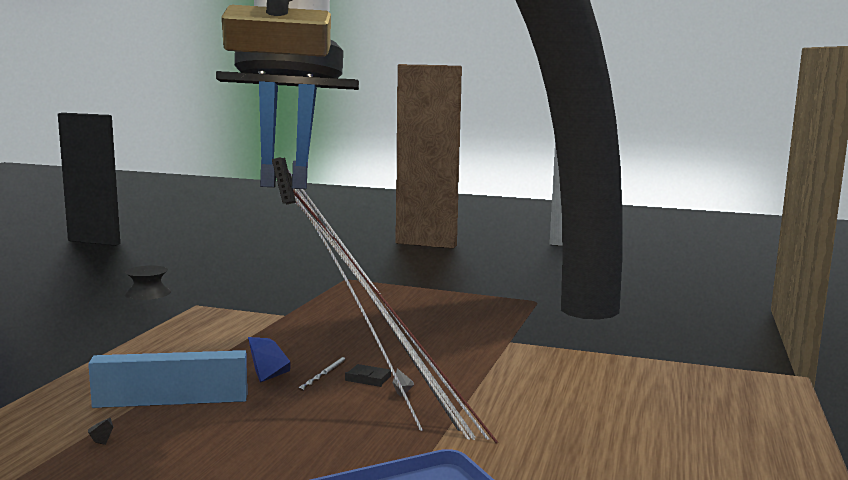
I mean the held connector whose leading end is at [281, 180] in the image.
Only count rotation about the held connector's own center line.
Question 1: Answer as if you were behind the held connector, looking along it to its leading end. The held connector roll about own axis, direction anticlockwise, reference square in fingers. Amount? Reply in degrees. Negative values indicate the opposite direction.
-17

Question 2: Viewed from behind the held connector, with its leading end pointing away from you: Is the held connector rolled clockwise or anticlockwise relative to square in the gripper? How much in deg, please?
clockwise, 17 degrees
